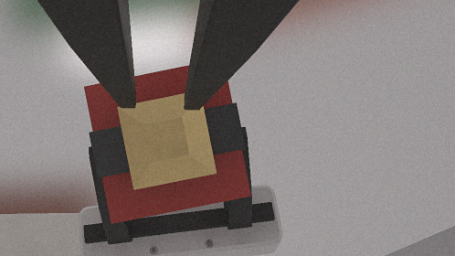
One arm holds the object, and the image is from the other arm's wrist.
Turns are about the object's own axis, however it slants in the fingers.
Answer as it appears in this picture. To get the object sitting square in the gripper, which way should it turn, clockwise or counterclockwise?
Clockwise
